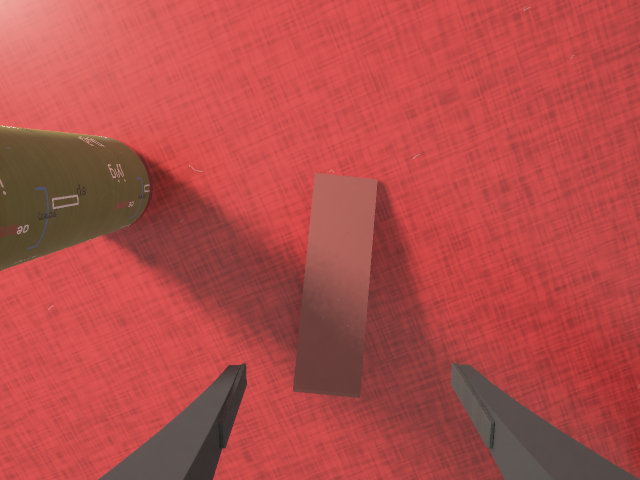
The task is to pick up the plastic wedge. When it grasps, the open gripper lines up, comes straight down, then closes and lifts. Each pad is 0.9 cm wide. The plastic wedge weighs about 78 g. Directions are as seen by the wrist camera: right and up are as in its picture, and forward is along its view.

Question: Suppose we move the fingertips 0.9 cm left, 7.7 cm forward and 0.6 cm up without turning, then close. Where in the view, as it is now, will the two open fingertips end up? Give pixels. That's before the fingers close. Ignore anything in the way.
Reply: (254, 322) and (394, 321)

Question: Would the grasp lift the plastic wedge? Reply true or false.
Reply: true

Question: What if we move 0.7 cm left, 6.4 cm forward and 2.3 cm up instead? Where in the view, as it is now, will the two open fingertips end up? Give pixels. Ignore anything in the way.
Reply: (253, 293) and (402, 293)

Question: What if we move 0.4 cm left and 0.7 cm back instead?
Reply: (232, 379) and (445, 379)

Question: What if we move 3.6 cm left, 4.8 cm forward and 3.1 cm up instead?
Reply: (192, 283) and (351, 283)

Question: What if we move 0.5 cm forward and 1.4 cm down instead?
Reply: (248, 406) and (447, 405)

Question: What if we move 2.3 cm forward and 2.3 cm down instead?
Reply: (255, 409) and (435, 409)

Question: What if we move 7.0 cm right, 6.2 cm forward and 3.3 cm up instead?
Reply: (396, 275) and (546, 275)

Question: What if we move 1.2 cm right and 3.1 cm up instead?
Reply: (276, 295) and (481, 294)
